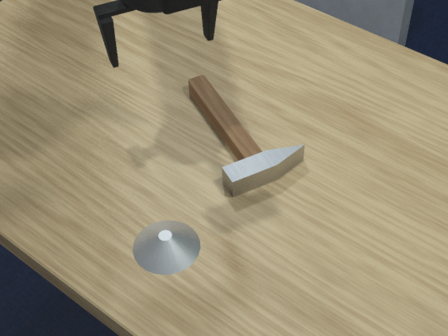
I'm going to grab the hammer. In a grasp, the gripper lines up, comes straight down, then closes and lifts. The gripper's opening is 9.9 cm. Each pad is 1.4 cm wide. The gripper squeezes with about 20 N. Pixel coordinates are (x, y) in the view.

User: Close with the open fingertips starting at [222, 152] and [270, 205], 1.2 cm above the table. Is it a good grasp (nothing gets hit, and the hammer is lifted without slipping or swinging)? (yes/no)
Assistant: yes
